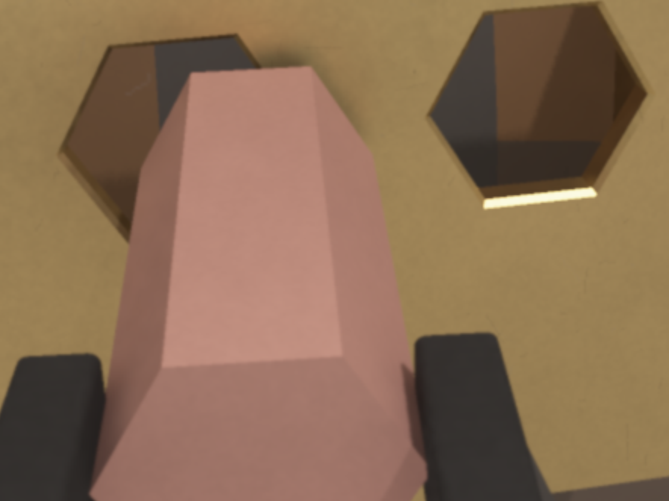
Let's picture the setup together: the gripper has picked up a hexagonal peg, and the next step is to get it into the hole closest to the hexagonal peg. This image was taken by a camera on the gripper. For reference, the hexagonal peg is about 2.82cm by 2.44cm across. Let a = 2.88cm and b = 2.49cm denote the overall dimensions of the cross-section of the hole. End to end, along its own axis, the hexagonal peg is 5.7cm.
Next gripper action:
Tilt the hexagonal peg's rear end 7 degrees right and 5 degrees towards the camera, pivoting on its leading end. Shift the hexagonal peg 8.3 mm left and 3.7 mm towards the camera. Then guide it straight in.
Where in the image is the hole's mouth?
[182, 142]
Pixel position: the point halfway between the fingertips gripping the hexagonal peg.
[261, 397]
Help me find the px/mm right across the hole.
8.3
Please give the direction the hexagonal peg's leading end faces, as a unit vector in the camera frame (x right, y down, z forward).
[-0.06, -0.44, 0.90]
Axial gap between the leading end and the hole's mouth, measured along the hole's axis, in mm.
2.1 mm
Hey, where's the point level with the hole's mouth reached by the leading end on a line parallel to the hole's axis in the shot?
[255, 155]
